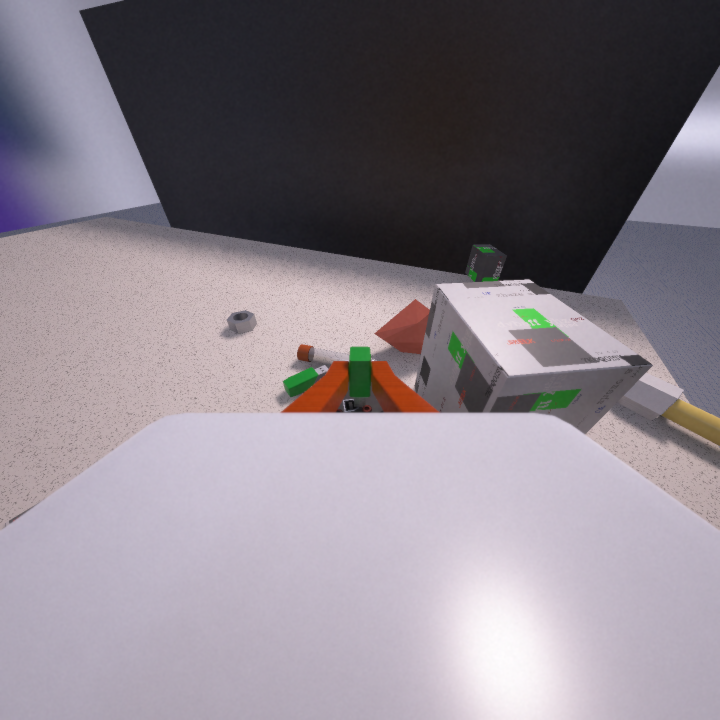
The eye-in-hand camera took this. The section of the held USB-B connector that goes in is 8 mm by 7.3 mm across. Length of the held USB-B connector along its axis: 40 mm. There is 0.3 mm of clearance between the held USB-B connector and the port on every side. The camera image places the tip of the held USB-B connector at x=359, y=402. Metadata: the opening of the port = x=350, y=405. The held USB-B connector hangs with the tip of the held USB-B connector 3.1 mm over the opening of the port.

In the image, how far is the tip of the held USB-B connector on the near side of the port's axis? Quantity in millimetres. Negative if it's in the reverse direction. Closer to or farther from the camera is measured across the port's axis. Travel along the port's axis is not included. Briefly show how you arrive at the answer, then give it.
Leading end at x=359, y=402, port at x=350, y=405
Gap along the axis ≈ 3.1 mm
Pushed straight in, it lands at x=359, y=405
Its miss has a component of 0.6 px to the near side
Scale that way ≈ 1.21 px/mm
Offset = 0.6 / 1.21 = 0.5 mm
Answer: 0.5
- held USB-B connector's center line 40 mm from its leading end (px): x=360, y=353
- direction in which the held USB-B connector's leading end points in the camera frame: [0.00, 0.76, 0.65]
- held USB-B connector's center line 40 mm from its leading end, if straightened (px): x=360, y=353
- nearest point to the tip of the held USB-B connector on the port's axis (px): x=350, y=401
